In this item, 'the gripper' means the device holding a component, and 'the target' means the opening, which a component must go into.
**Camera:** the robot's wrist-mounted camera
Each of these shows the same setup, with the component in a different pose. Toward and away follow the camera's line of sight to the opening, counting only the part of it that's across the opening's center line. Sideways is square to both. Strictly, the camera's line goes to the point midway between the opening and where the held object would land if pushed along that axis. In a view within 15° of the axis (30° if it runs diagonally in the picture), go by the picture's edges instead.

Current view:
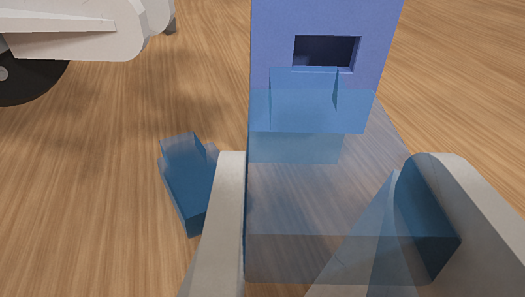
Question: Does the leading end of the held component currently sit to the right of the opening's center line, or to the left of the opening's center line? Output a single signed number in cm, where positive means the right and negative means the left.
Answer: -1.0
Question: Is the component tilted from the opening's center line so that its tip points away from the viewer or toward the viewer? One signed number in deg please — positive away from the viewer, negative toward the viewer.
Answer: 0
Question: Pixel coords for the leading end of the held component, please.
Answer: [301, 82]

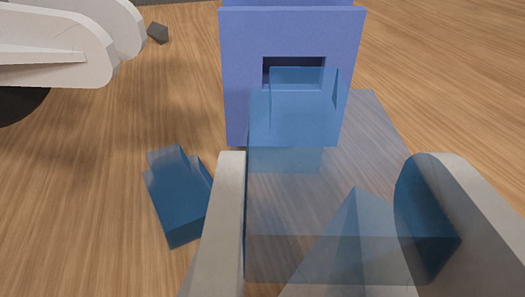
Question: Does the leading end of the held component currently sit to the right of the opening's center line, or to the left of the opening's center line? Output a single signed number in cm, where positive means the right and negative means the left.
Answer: +0.2
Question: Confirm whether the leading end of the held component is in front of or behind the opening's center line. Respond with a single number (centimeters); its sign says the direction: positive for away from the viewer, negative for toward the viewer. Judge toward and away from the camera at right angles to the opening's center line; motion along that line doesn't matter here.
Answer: -0.8
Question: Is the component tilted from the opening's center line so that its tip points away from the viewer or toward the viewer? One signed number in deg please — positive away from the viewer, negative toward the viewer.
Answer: 0
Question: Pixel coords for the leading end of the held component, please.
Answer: [301, 81]

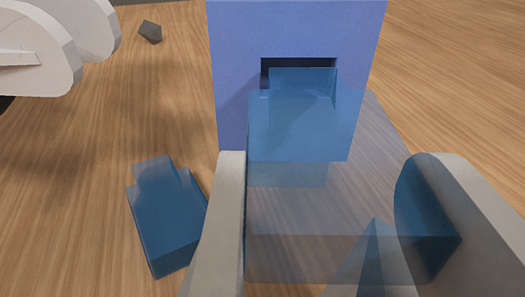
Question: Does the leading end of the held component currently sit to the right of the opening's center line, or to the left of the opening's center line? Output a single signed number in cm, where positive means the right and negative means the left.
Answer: +0.1
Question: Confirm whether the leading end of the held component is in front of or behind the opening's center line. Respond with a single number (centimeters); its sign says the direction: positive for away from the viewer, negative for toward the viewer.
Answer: 0.0
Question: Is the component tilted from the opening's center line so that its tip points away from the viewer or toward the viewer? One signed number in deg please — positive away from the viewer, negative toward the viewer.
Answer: 0
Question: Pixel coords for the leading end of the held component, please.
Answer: [300, 82]

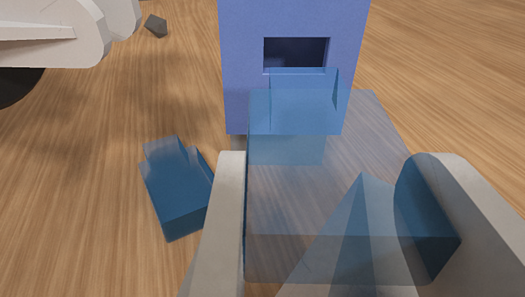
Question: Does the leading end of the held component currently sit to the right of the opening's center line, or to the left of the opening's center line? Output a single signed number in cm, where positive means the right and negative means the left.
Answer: 0.0
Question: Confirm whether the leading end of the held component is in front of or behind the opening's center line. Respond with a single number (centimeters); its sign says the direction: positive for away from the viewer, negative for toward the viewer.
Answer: 0.0
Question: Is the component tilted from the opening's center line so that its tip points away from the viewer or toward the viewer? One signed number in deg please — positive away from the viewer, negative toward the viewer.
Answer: 0
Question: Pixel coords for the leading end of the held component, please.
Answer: [301, 82]

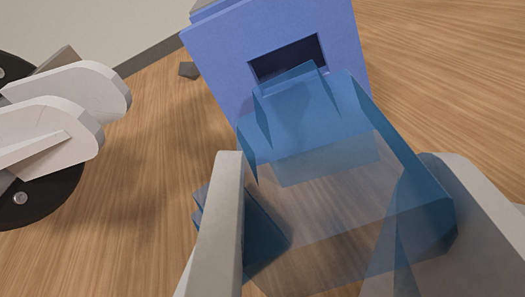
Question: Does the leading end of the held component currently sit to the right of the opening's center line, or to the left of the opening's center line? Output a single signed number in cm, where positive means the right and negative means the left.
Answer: -0.1
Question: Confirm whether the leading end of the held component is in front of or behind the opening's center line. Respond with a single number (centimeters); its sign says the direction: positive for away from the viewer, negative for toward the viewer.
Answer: +0.4
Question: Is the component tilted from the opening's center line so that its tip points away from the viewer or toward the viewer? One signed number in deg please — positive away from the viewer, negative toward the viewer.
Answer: +1
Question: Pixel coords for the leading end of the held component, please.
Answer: [287, 87]

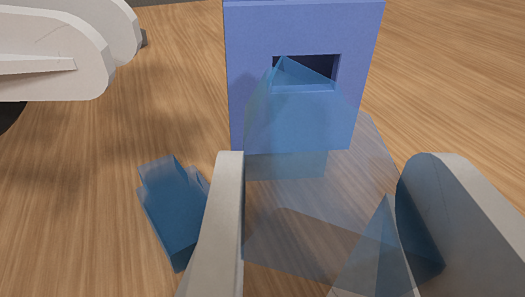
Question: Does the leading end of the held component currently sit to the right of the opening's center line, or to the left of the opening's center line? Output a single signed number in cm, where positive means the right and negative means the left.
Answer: -0.2
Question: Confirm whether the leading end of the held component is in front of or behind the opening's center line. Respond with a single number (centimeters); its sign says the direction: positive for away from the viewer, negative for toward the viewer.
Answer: -0.5
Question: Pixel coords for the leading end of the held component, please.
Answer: [300, 82]
